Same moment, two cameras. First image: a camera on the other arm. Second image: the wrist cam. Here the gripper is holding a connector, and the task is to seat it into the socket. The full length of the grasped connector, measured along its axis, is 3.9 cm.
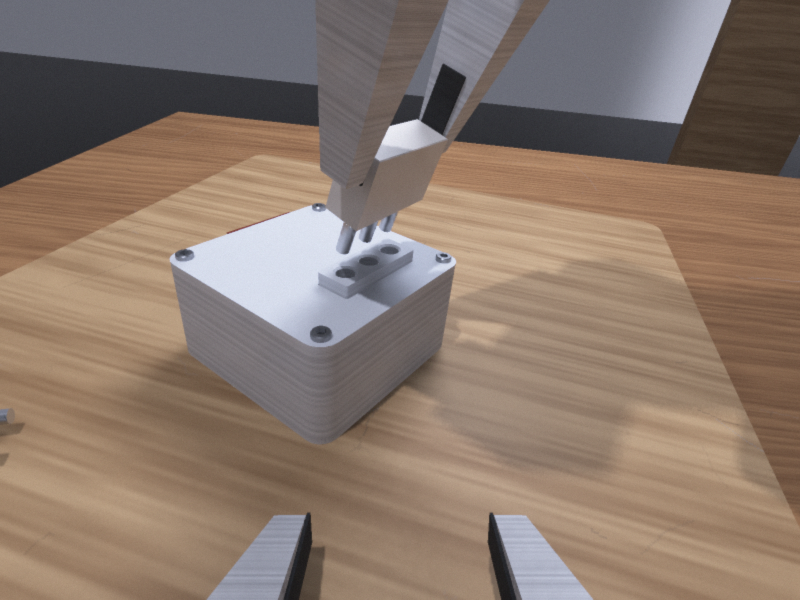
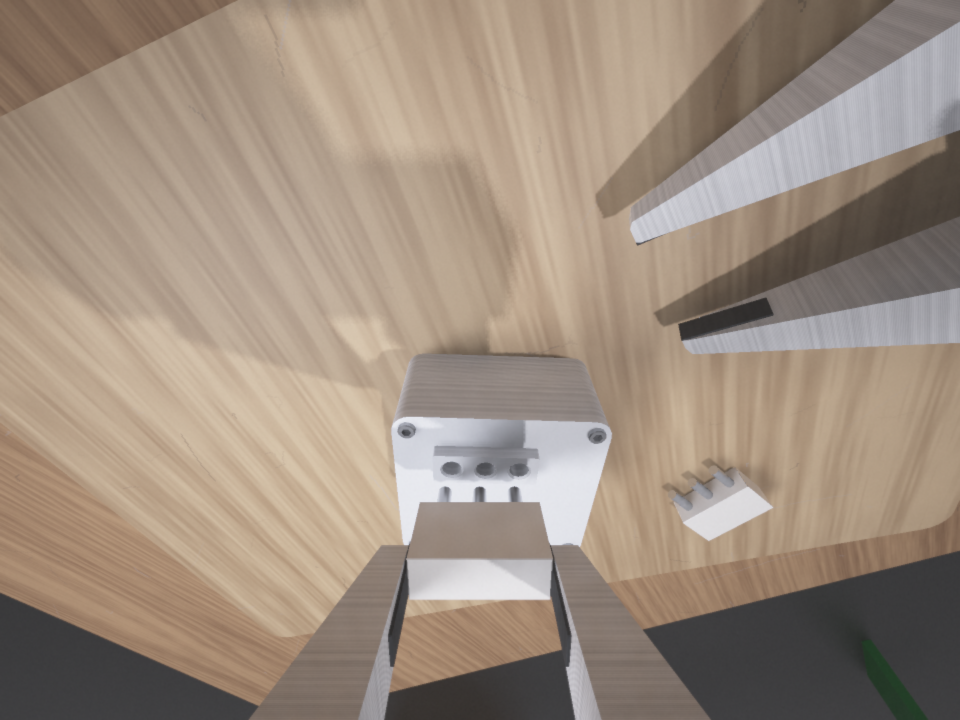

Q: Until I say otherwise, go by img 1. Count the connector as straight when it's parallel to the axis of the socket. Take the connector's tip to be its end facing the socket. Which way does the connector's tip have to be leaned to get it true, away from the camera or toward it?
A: Toward
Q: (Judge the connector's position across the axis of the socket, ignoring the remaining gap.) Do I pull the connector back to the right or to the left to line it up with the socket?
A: right
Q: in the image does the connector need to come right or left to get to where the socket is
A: right
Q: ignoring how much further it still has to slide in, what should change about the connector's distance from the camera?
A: make it closer
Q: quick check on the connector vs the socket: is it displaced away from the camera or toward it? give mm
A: away from the camera, 4 mm
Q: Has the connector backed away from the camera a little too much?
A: Yes
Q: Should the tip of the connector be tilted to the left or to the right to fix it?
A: The tip should be tilted to the right.
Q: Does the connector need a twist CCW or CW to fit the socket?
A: It needs a 2° twist CW.
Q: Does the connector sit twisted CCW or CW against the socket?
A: It sits twisted 2° CCW.
